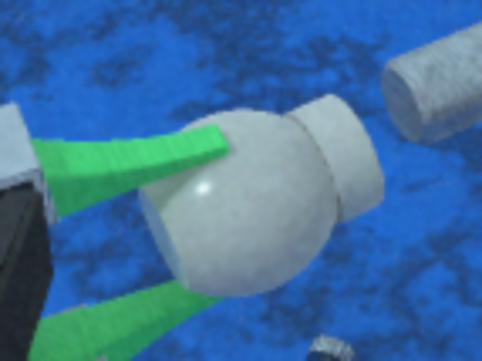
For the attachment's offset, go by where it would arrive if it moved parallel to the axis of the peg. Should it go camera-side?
Yes.
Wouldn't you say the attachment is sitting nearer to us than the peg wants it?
No
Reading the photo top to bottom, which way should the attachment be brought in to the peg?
Toward the top
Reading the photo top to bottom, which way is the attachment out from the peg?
Toward the bottom
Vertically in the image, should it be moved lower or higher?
Higher
